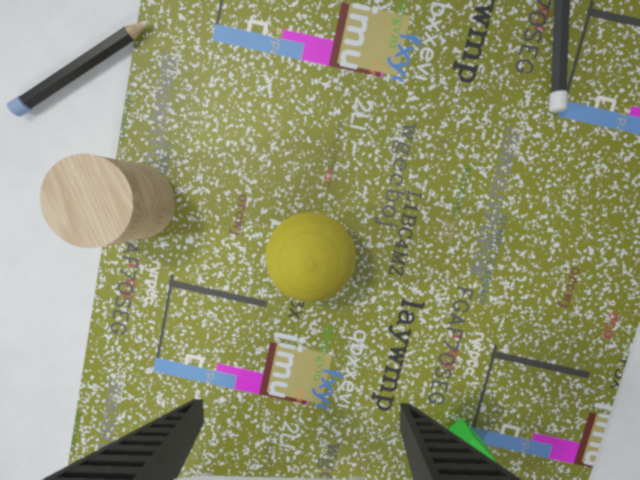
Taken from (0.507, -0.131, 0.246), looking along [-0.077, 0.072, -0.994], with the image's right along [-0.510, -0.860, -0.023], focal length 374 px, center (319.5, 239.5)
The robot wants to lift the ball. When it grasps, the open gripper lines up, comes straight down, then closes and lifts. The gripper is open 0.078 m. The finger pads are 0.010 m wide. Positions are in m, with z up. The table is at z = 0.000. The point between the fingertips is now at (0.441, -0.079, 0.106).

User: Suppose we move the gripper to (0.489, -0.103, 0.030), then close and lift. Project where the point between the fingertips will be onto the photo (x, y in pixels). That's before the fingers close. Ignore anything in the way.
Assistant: (304, 252)

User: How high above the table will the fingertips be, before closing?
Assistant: 0.030 m

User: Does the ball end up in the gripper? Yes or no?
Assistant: Yes

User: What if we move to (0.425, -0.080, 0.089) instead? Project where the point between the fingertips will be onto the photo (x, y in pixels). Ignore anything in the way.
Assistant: (325, 420)
